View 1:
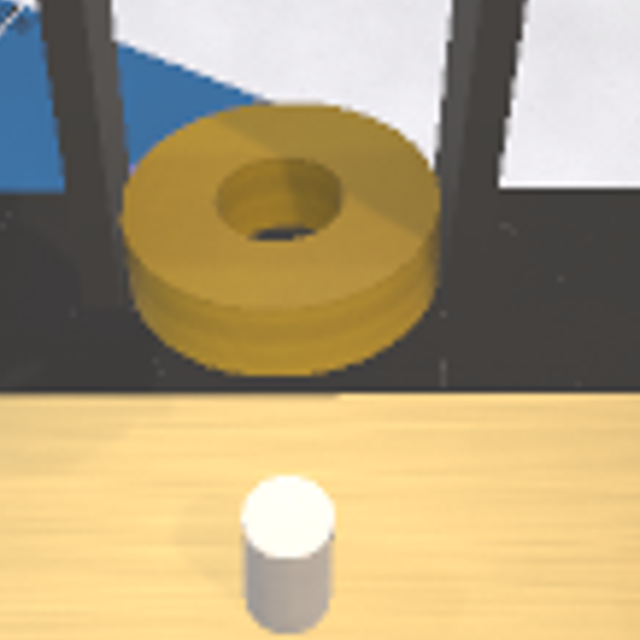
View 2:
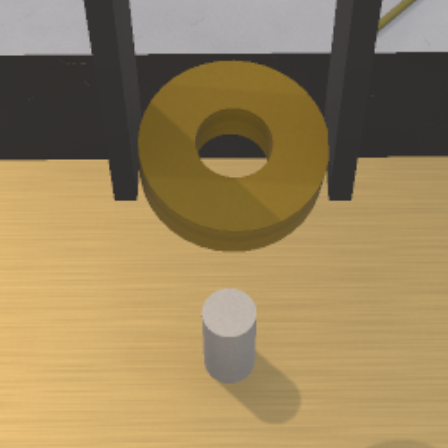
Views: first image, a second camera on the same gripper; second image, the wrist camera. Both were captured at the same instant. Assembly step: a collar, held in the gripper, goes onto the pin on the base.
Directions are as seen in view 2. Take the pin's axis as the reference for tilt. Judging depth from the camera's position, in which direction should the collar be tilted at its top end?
Away from the camera's position
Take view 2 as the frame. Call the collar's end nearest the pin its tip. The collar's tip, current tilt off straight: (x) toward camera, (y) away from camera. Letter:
y
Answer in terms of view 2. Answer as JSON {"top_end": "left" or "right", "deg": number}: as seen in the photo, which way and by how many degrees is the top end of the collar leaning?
{"top_end": "right", "deg": 3.0}
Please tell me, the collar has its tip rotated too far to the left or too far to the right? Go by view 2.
Too far to the left.
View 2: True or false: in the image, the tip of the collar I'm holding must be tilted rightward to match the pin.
True
